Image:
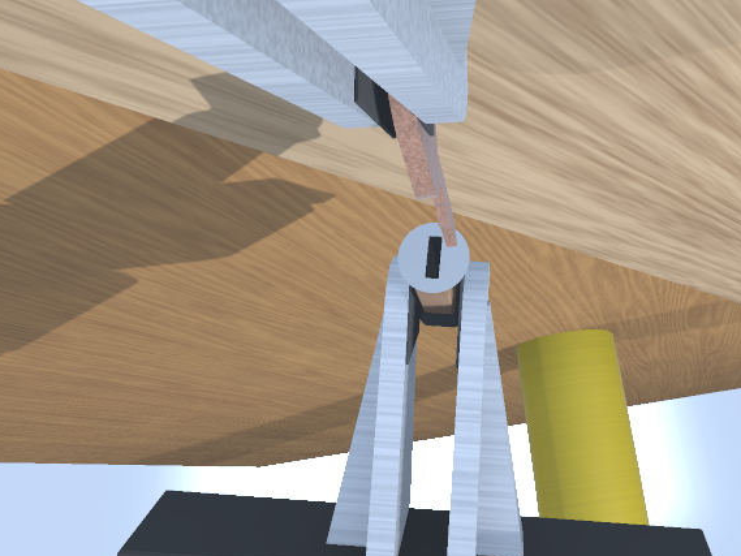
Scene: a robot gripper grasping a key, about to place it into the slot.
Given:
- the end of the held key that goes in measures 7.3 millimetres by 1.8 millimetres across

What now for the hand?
Swing the key's back end 6° to the right and 19° toward the bottom of the picture, pivoting on its leading end. Turn it 11° clockwise, as seen from its back end. Move the key 3.6 mm to the left and 1.0 mm toward the bottom of the picture. Then slide it straight in.
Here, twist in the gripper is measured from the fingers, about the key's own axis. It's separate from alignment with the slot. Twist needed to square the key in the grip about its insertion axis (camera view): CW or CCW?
CW
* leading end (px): [451, 241]
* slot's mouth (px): [433, 257]
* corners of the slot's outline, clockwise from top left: [429, 235], [442, 236], [438, 278], [424, 278]
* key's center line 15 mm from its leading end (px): [438, 189]
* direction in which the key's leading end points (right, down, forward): [0.10, 0.66, 0.74]
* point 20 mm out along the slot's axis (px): [425, 227]
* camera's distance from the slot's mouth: 14.3 cm
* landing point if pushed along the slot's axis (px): [453, 252]
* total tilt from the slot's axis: 20°
